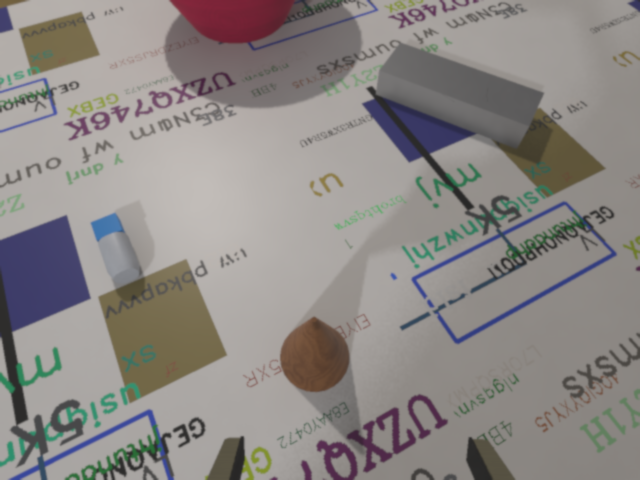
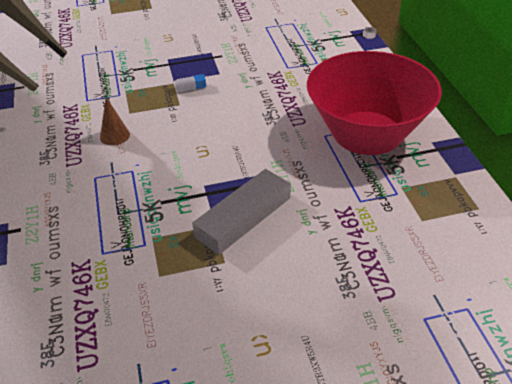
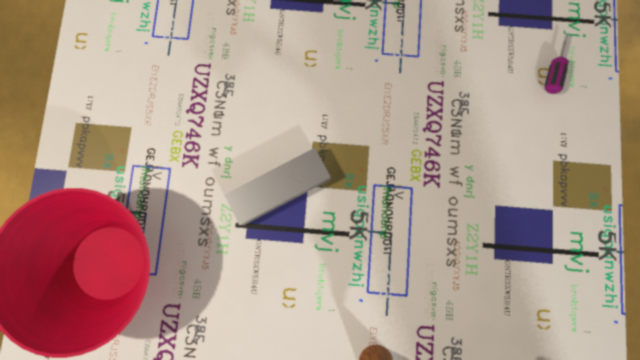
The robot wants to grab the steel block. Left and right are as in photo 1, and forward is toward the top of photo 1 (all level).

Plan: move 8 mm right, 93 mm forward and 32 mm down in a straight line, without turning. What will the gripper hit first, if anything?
Nothing
